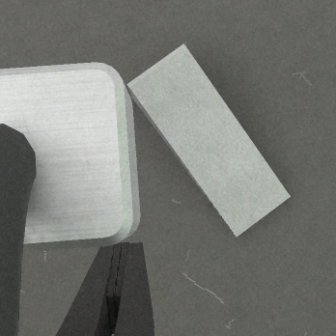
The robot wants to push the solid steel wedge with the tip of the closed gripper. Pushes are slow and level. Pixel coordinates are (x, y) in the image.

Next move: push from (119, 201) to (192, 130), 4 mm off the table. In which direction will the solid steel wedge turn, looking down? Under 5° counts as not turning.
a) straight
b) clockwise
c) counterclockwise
a
